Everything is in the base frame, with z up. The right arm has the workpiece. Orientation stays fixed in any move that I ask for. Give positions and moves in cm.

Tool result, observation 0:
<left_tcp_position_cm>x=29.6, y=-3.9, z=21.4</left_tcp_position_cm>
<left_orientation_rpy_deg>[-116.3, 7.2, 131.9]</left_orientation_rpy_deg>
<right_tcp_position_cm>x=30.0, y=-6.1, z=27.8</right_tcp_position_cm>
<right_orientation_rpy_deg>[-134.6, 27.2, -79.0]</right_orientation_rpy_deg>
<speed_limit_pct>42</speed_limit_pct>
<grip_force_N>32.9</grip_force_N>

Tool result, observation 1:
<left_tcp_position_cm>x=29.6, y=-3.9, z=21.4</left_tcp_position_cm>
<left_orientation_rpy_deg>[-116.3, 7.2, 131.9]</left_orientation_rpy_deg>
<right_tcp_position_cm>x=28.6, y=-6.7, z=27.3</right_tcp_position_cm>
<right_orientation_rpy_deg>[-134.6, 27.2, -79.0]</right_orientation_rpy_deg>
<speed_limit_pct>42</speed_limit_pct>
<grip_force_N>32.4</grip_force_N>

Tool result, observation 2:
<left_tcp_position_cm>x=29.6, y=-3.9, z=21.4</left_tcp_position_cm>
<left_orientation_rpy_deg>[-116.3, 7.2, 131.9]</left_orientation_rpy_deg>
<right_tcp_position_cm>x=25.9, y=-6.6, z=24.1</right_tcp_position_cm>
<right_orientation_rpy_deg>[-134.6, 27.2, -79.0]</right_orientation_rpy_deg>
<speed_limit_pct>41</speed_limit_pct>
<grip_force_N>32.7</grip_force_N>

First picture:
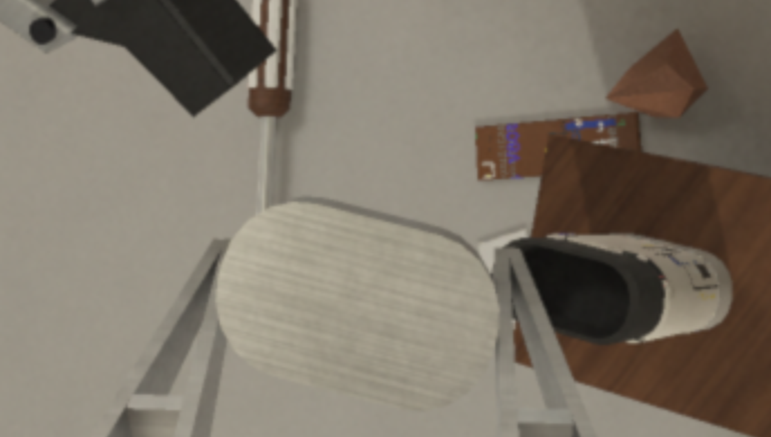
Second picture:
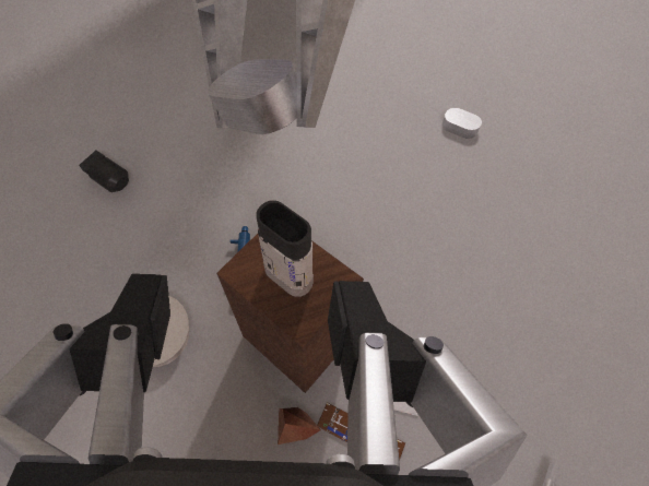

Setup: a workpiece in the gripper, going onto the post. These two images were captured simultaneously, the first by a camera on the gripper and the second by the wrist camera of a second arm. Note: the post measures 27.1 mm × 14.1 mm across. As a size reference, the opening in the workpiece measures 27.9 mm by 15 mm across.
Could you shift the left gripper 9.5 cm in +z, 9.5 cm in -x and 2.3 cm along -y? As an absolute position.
x=20.1, y=-6.2, z=30.9

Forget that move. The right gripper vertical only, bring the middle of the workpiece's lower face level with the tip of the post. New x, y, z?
x=25.9, y=-6.6, z=17.2
